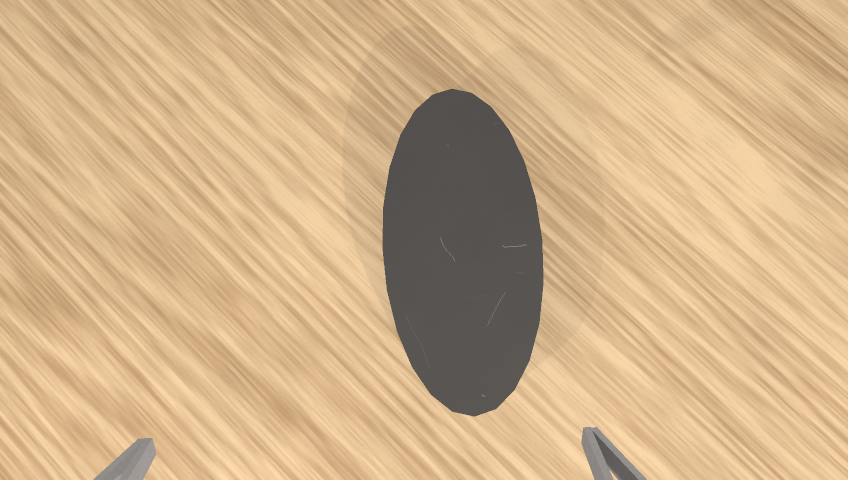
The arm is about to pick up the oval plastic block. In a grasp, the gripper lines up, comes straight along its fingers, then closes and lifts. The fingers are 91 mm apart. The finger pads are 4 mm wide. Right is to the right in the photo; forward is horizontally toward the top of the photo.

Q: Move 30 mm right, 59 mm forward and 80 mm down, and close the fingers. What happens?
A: It's held firmly, and lifts cleanly.
